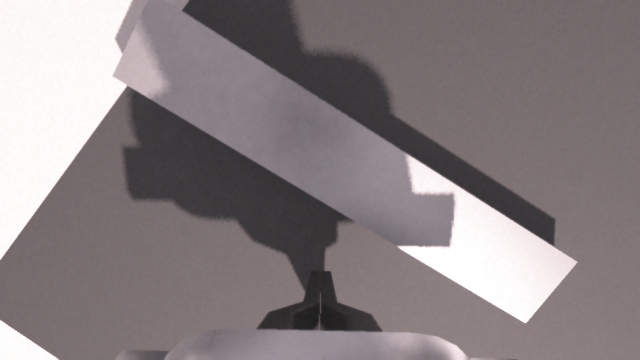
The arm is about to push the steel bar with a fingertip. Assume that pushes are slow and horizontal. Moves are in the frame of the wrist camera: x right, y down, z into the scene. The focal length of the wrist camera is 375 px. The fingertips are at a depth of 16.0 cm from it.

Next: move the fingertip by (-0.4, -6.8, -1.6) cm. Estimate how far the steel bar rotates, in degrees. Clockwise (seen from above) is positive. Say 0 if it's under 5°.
16

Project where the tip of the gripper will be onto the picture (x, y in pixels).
(309, 133)

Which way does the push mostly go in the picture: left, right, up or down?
up

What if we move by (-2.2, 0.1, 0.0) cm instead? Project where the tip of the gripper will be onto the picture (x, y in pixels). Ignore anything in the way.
(268, 297)

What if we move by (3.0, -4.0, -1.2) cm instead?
(394, 203)

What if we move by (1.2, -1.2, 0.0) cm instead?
(349, 267)
